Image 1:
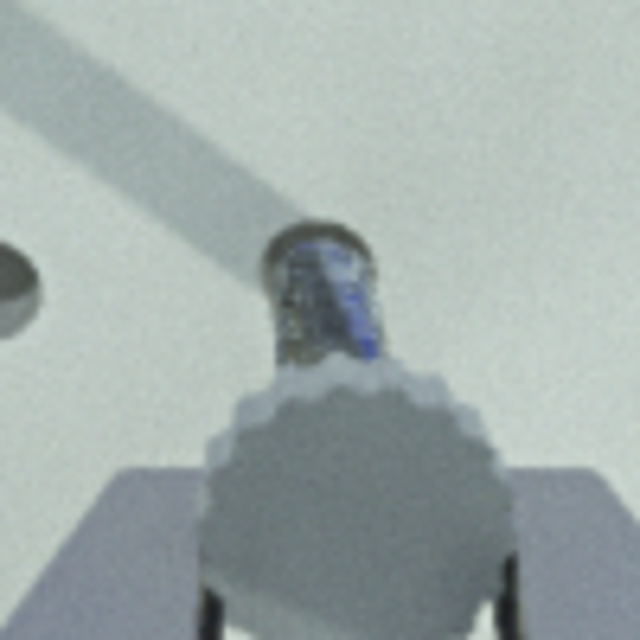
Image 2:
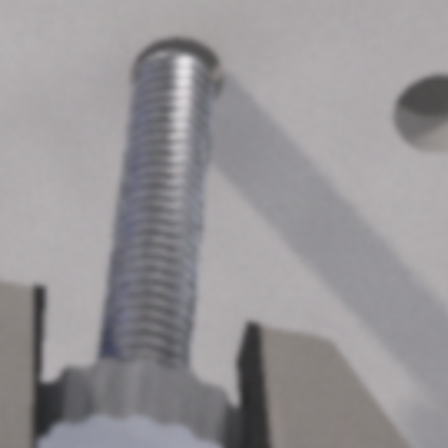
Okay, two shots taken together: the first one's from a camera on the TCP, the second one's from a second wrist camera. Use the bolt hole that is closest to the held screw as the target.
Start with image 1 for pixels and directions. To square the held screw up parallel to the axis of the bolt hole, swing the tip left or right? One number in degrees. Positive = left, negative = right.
-2
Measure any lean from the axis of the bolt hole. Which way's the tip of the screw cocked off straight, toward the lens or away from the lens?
Away
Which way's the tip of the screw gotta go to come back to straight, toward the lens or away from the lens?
Toward
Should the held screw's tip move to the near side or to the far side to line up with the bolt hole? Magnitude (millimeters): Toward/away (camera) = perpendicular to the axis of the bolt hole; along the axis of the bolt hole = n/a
0.5 mm to the near side
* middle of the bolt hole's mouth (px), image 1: (317, 272)
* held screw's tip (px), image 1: (322, 288)
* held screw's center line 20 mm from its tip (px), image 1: (334, 373)
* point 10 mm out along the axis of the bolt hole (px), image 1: (318, 333)
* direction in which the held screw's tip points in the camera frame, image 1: [-0.04, -0.26, 0.97]
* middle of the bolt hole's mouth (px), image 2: (177, 77)
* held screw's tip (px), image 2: (174, 81)
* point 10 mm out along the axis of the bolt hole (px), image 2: (176, 134)
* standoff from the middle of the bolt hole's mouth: 1.6 mm
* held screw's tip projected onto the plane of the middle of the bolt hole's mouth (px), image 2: (174, 72)
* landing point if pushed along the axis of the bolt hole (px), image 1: (322, 278)
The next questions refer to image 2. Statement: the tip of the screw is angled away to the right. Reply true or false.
true
